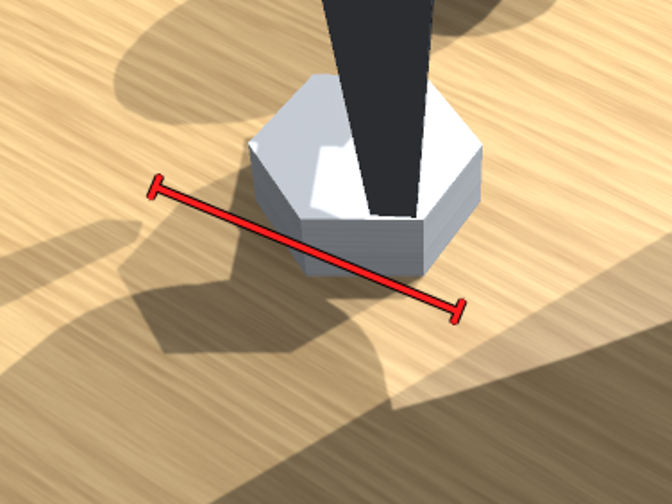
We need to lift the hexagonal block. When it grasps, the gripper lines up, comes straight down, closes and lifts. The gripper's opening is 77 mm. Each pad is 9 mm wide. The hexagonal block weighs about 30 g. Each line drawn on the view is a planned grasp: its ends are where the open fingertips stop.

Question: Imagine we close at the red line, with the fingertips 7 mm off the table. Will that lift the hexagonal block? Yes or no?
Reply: No
